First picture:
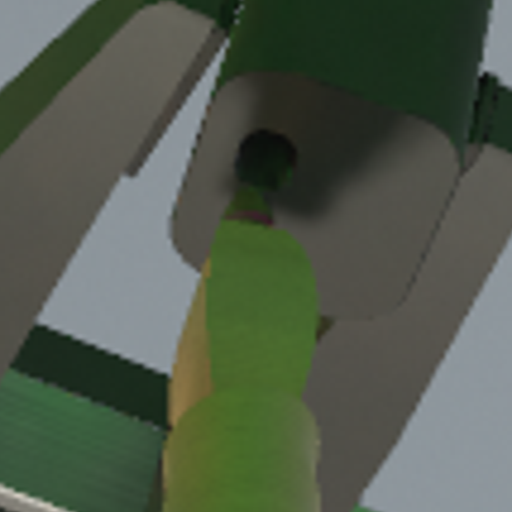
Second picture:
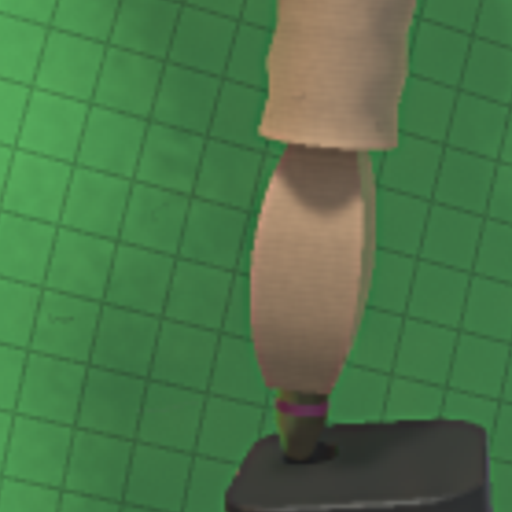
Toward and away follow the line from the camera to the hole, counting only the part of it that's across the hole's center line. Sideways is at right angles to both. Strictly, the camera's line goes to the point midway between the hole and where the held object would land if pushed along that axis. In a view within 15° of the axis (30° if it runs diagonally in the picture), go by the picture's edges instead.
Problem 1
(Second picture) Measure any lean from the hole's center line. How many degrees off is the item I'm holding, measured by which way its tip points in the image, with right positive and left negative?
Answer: -10°
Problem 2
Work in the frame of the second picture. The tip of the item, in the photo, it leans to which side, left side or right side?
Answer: left
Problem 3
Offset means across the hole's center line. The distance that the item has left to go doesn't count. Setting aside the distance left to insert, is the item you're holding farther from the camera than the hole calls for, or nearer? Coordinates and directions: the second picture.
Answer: Nearer
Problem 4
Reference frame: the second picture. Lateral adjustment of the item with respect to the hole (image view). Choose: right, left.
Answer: Right
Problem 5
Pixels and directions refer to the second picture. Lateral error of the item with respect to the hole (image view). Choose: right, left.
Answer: Left
